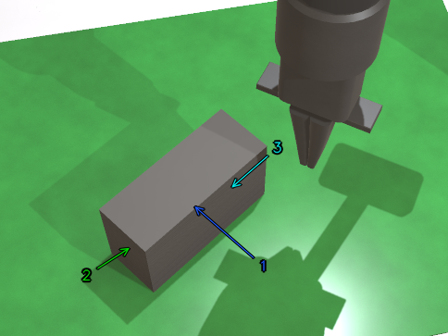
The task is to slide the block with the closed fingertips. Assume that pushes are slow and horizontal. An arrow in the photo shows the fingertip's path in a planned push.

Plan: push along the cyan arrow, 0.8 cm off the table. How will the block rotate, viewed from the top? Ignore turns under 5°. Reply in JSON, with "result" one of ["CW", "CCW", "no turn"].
{"result": "no turn"}
